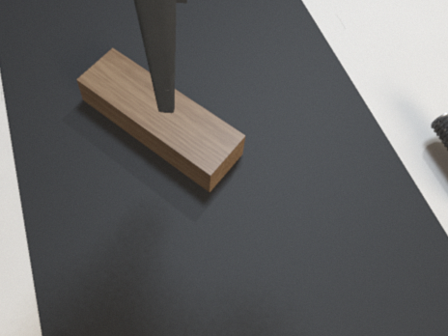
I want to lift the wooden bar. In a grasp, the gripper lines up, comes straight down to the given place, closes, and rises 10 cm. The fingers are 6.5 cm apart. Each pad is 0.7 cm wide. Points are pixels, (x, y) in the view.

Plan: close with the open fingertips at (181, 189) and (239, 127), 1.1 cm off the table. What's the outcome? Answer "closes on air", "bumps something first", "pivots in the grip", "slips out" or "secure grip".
secure grip
